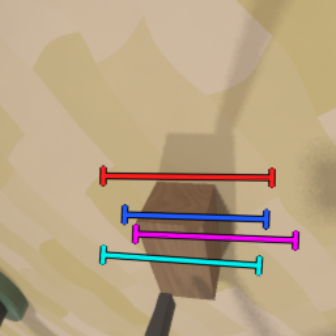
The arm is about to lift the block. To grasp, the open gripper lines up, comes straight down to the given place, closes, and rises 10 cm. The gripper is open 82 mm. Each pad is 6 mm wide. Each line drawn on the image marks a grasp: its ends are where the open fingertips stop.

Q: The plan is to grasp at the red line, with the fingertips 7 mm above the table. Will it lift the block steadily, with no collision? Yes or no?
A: No
